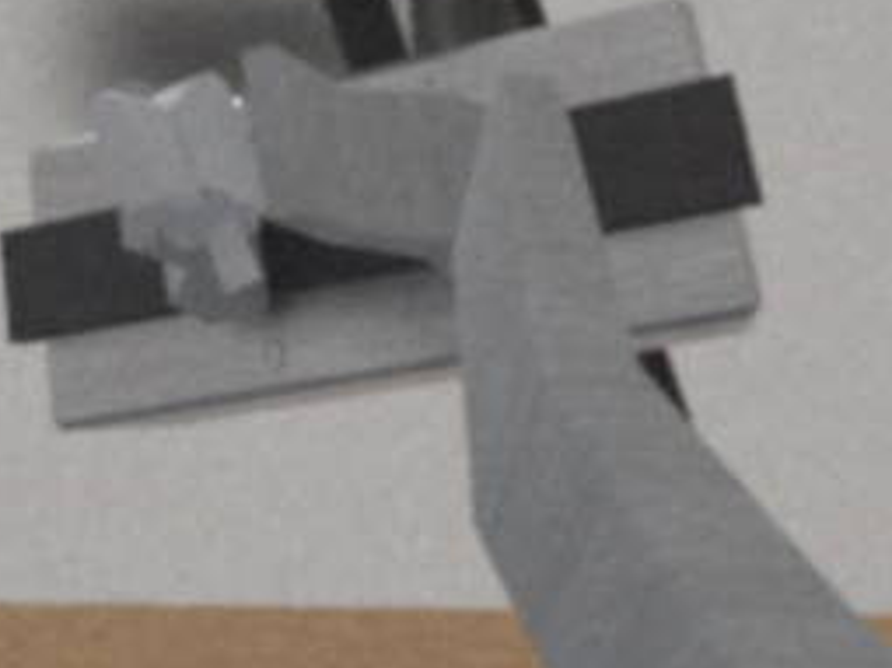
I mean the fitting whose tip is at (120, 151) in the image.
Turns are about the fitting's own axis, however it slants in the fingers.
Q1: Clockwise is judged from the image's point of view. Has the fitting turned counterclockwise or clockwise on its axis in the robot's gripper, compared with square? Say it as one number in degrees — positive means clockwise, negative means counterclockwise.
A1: -13
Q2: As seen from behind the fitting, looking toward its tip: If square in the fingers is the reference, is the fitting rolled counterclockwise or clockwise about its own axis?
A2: clockwise
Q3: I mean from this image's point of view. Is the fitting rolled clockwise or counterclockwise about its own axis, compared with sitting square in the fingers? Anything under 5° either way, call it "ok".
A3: counterclockwise
